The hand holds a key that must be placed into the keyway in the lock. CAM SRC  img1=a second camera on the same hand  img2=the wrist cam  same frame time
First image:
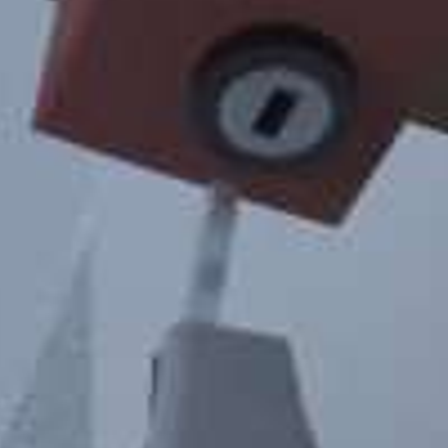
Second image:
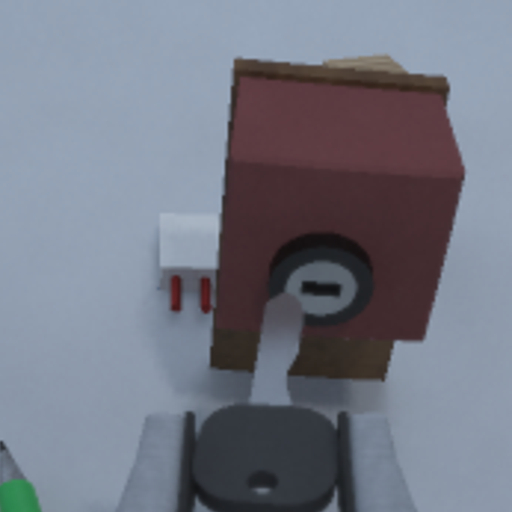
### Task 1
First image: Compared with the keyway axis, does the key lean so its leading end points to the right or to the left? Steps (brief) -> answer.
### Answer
Leading end at (222, 189)
10 mm back along its center line: (212, 254)
If it were straight, that would be at (220, 252)
The difference has a component of 8.6 px to the left
At about 9.62 px/mm, that's 8.6 / 9.62 = 0.9 mm
Its tail end leans asin(0.9 / 10) = 5° that way, so its leading end points to the right
So: right
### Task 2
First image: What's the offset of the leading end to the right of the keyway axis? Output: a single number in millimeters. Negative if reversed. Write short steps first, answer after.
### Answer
Leading end at (222, 189), keyway at (274, 113)
Gap along the axis ≈ 7.9 mm
Pushed straight in, it lands at (224, 143)
Its miss has a component of 50.7 px to the left
Scale that way ≈ 8.8 px/mm
Offset = 50.7 / 8.8 = 5.8 mm
So: -5.8
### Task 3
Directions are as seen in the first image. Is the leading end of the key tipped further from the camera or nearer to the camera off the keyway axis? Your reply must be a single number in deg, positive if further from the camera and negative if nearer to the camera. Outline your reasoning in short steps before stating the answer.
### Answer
Leading end at (222, 189)
10 mm back along its center line: (212, 254)
If it were straight, that would be at (220, 252)
The difference has a component of 2.3 px further from the camera
At about 6.62 px/mm, that's 2.3 / 6.62 = 0.3 mm
Its tail end leans asin(0.3 / 10) = 2° that way, so its leading end points nearer to the camera
So: -2
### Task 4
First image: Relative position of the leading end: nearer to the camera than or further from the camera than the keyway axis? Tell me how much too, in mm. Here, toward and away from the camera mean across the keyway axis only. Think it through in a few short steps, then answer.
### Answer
The first image: leading end at (222, 189), keyway at (274, 113)
The second image: leading end at (287, 299), keyway at (321, 288)
Let g be the gap along the axis, d the offset away from the first image's camera, and s the offset to the right in the first image
s ≈ -5.8 mm
In the first image it looks 8.3 mm out along the axis: 0.63 g + 0.78 d + 0.02 s = 8.3
In the second image it looks -5.8 mm across the axis (right is positive): -0.97 d + 0.26 s = -5.8
Solving: g = 7.9 mm, d = 4.4 mm
So: further, 4.4 mm
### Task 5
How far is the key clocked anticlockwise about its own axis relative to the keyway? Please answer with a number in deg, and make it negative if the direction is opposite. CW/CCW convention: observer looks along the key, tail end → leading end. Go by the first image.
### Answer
5
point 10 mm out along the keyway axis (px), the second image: (322, 325)
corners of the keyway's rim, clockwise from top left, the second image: (302, 280), (342, 283), (340, 297), (300, 294)
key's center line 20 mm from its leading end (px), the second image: (277, 375)
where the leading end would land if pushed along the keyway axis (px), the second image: (288, 271)
